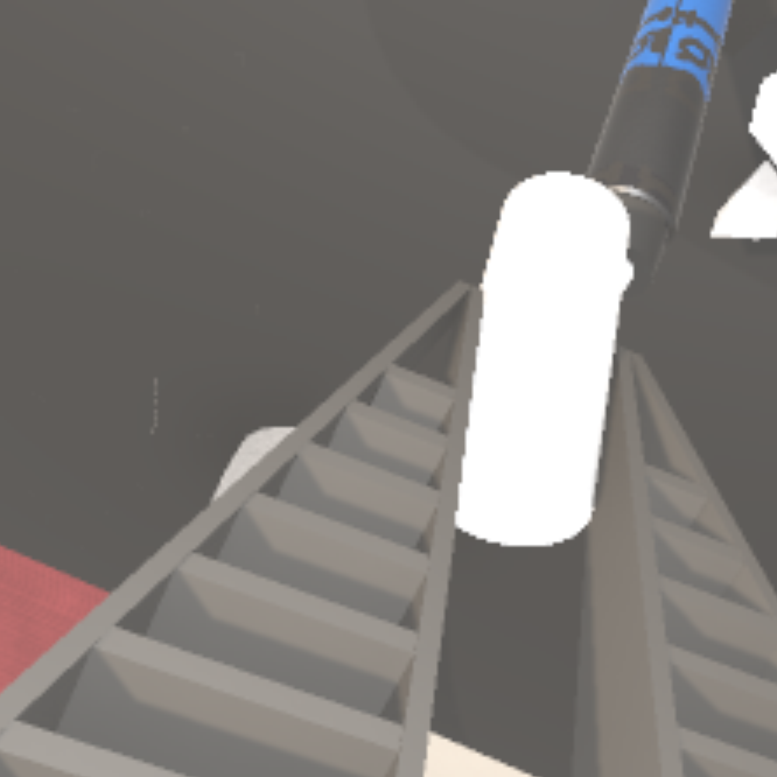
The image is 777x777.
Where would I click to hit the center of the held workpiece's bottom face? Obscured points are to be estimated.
[566, 221]

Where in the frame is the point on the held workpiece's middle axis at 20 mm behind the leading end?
[541, 341]

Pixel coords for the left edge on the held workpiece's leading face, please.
[504, 205]

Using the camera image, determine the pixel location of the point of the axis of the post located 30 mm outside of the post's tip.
[541, 497]

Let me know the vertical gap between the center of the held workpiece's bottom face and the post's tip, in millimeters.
1.2

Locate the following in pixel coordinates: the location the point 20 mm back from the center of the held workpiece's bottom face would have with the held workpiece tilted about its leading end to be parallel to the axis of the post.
[521, 346]

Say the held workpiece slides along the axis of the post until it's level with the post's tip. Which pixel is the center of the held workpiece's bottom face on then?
[568, 214]

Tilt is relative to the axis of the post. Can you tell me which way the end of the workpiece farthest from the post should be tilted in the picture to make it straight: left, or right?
Left

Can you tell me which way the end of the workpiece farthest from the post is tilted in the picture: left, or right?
Right

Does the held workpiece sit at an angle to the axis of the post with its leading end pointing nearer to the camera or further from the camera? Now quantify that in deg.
5 degrees further

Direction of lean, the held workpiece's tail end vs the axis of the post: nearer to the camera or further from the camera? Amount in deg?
5 degrees nearer

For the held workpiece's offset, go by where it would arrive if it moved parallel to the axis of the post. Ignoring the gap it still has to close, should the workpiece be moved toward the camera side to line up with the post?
No

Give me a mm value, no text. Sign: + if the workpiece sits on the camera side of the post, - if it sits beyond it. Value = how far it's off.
13.9
